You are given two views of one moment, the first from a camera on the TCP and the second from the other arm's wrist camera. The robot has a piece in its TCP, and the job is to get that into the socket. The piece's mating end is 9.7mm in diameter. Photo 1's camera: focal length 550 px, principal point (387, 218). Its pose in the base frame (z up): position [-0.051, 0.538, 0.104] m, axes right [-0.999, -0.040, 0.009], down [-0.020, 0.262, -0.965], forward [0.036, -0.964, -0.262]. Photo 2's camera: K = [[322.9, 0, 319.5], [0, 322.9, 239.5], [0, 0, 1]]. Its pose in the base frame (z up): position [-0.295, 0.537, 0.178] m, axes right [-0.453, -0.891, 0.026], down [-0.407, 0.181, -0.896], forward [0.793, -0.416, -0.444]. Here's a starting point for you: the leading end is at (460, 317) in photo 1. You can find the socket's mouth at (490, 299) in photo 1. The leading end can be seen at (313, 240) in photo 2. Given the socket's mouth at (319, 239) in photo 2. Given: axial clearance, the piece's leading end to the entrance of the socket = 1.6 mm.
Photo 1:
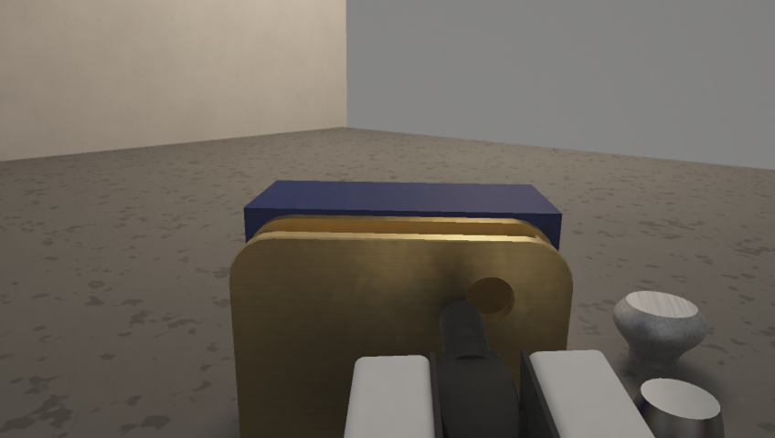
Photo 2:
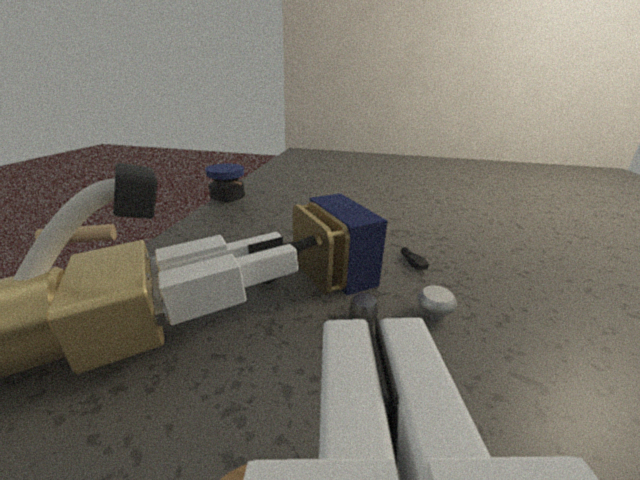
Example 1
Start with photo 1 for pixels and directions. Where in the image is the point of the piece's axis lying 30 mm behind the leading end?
(477, 417)
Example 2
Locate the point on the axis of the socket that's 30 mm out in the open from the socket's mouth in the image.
(514, 368)
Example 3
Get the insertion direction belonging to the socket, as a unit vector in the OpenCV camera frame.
[0.04, -0.26, 0.96]
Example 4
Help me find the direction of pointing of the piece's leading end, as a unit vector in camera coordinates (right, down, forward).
[0.02, -0.44, 0.90]
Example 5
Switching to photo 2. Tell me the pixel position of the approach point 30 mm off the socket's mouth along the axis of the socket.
(286, 245)
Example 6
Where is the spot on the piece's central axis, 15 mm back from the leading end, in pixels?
(299, 246)
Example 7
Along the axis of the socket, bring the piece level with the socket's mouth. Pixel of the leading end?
(315, 239)
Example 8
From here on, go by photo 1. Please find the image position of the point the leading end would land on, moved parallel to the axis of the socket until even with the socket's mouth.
(460, 314)
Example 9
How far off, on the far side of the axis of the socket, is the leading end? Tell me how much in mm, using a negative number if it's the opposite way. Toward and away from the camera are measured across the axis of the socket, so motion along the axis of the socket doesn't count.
1.8
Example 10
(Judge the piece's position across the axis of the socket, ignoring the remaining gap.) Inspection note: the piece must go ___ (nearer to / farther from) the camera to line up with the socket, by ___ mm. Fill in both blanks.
Nearer to, 1.8 mm
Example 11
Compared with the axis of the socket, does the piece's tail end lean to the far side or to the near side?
far side
